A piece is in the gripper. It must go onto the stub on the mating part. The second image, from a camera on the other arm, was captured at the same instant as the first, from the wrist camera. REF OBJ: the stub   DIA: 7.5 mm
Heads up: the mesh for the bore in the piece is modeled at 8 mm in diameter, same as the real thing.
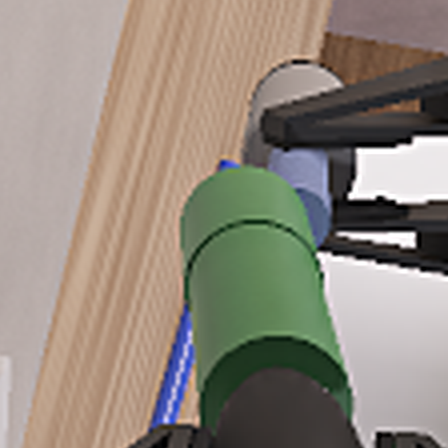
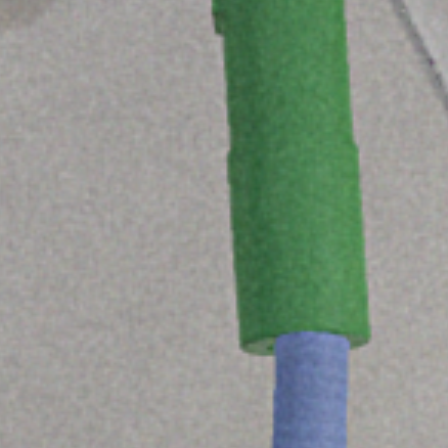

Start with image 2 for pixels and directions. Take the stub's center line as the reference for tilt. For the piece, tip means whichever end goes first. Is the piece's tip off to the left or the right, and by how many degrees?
The right, 5.7°

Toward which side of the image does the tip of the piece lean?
Right

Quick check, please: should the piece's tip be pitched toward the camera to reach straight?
Yes

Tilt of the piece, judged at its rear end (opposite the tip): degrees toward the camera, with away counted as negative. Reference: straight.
5.2°

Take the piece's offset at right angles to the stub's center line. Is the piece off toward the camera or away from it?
away

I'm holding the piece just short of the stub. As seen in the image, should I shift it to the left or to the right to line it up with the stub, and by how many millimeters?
To the right, 0.7 mm

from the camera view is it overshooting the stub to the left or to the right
to the left
